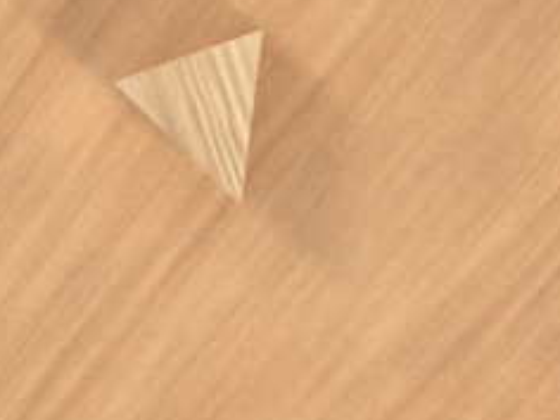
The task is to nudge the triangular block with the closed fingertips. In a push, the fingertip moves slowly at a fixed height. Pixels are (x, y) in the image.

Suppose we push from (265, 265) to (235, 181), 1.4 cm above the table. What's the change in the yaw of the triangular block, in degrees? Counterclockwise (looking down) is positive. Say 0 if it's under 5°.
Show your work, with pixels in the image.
In the image, it goes mostly up.
The center of mass is at (208, 103).
The push's line passes through the center of mass.
Pushing up, through the center of mass, slides it with almost no turn.
Answer: 0
